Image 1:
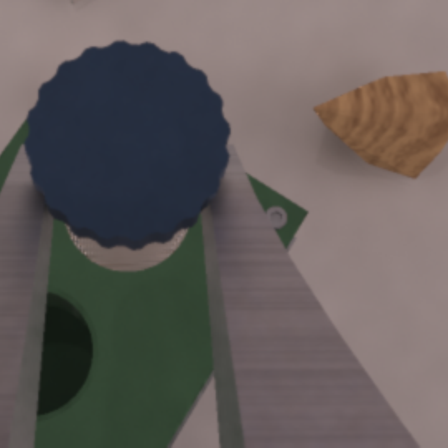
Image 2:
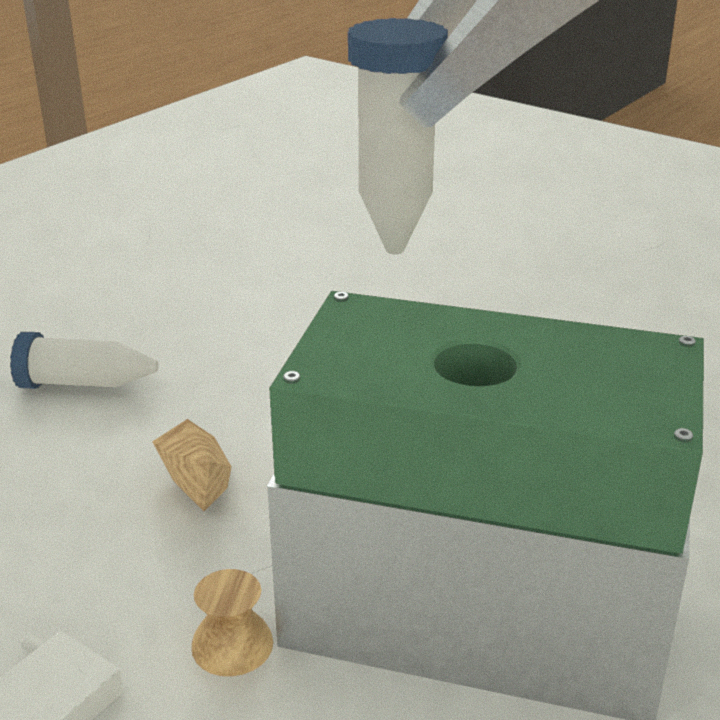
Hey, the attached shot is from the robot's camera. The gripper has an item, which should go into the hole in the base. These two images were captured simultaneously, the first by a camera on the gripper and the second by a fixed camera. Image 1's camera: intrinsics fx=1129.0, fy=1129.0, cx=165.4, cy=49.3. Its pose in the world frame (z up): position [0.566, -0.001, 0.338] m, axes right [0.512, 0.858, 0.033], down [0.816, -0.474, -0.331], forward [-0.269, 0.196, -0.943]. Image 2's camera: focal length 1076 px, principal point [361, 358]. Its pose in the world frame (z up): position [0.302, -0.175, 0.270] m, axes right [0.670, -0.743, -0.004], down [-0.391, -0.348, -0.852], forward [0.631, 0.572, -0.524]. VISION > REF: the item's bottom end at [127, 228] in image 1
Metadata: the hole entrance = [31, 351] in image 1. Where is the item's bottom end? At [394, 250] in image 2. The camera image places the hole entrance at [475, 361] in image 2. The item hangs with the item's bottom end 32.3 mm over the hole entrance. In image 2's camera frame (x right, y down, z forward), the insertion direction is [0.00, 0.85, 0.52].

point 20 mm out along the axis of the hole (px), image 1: [23, 343]
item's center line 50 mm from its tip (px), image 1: [127, 167]
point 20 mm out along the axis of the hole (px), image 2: [478, 305]
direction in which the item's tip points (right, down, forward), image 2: [0.00, 0.85, 0.52]
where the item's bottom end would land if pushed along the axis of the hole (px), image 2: [393, 340]
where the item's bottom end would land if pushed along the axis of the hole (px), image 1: [127, 255]

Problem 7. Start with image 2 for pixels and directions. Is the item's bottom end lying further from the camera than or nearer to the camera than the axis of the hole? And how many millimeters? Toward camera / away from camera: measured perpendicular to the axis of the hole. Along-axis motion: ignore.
further, 11.2 mm

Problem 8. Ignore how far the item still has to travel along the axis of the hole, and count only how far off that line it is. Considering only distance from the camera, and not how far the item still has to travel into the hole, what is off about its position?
It is too far from the camera

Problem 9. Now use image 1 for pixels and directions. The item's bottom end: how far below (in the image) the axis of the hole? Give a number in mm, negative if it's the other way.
-20.4

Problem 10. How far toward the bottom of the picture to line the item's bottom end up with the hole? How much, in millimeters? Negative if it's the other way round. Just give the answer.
20.4
